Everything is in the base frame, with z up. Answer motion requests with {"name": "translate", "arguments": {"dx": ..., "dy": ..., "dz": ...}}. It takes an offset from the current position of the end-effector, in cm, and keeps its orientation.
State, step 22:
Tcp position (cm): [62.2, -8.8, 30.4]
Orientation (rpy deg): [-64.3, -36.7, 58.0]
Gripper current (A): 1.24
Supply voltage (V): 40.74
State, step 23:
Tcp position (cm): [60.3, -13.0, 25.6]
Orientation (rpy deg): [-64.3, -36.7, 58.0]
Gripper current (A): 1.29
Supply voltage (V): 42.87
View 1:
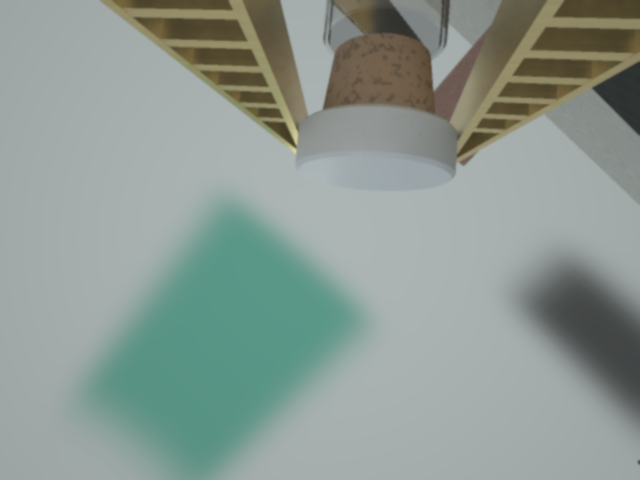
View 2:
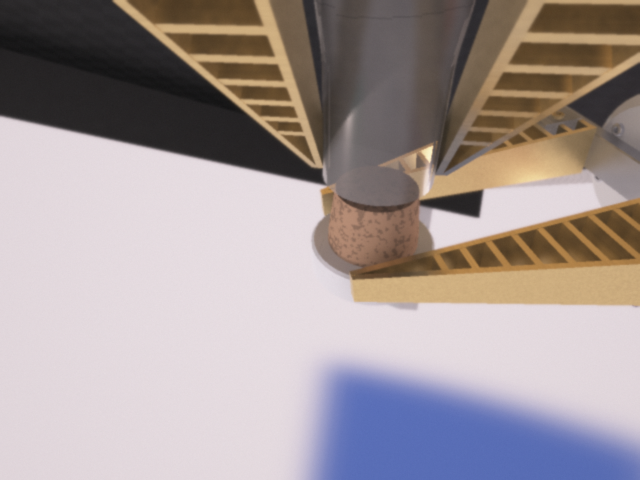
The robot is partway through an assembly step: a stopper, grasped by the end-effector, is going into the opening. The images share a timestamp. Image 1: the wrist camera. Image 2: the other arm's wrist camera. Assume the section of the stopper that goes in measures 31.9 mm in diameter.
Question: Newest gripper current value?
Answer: 1.29 A
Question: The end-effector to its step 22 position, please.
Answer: {"name": "translate", "arguments": {"dx": 1.9, "dy": 4.2, "dz": 4.8}}
